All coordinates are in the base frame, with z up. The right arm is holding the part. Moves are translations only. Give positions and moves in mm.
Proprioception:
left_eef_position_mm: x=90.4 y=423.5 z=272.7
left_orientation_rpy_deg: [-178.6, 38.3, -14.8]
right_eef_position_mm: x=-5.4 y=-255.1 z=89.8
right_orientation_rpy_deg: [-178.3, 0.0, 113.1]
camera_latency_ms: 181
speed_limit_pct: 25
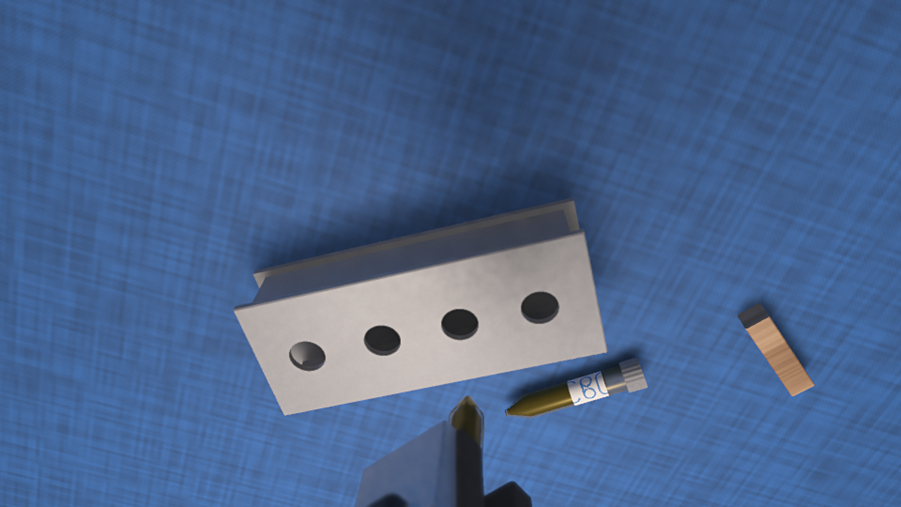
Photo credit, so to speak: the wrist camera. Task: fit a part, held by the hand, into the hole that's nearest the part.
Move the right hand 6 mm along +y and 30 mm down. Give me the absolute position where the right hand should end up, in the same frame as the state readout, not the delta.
x=-5.4 y=-249.1 z=59.8
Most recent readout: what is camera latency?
181 ms
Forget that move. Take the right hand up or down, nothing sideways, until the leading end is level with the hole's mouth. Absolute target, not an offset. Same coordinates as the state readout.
x=-5.4 y=-255.1 z=54.0
